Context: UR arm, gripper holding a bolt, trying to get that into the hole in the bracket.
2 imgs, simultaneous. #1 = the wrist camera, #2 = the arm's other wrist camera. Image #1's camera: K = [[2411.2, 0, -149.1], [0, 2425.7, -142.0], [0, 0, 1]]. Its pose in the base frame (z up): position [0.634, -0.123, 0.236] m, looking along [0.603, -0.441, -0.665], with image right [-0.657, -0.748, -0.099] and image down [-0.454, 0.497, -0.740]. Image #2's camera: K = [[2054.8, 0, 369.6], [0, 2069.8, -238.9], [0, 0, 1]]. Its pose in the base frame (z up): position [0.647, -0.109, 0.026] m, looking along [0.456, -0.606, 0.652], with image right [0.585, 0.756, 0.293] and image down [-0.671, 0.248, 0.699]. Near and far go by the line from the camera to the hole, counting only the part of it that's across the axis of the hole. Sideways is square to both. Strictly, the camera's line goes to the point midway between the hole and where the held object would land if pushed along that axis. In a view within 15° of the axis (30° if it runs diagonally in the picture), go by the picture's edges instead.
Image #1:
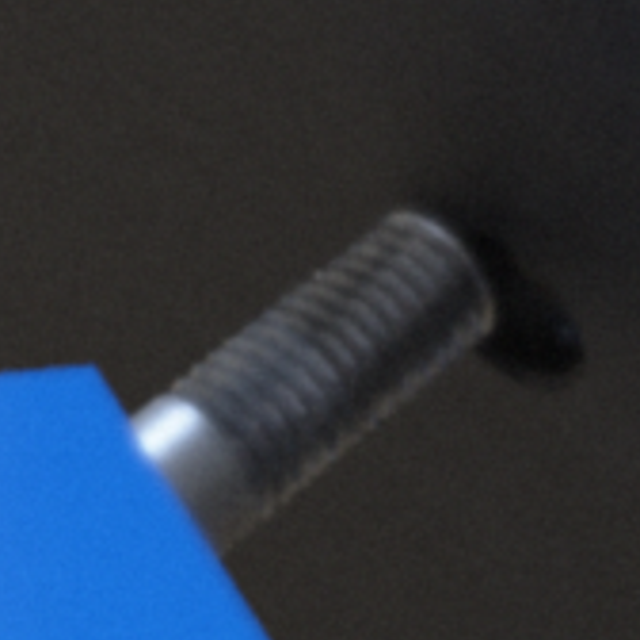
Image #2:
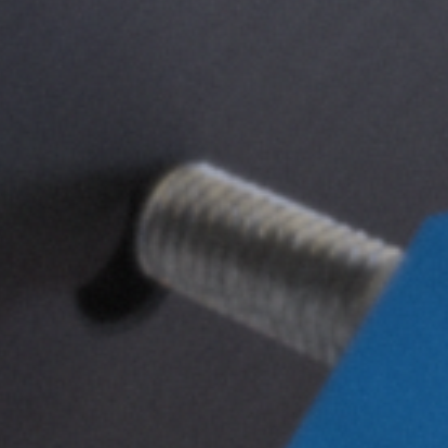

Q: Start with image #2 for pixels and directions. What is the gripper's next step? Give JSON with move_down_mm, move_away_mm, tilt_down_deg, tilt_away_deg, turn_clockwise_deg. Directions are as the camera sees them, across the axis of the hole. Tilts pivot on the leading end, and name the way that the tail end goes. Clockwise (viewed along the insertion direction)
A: {"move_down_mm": 3.6, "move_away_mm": -1.3, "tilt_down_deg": 3, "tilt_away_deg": 0, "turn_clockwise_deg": 0}
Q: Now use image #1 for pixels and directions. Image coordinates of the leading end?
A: [441, 271]
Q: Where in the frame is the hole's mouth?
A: [503, 311]
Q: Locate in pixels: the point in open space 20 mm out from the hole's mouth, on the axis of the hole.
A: [246, 549]
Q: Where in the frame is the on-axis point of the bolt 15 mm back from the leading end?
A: [240, 434]
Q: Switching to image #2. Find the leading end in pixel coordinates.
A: [175, 219]
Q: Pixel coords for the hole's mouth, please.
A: [133, 261]
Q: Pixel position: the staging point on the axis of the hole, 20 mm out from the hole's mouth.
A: [368, 397]
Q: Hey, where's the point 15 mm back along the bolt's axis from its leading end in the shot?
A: [354, 302]
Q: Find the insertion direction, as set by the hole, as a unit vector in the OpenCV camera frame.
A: [-0.76, -0.25, 0.61]
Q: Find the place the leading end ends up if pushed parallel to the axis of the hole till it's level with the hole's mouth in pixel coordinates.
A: [172, 217]
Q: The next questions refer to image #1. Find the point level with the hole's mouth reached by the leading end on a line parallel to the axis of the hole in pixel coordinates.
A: [445, 267]
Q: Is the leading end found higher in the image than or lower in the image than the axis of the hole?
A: Higher
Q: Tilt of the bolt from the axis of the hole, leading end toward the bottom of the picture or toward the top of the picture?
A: Down
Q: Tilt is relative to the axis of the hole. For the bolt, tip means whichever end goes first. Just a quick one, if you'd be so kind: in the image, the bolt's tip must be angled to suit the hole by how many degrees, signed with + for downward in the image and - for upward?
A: -3°
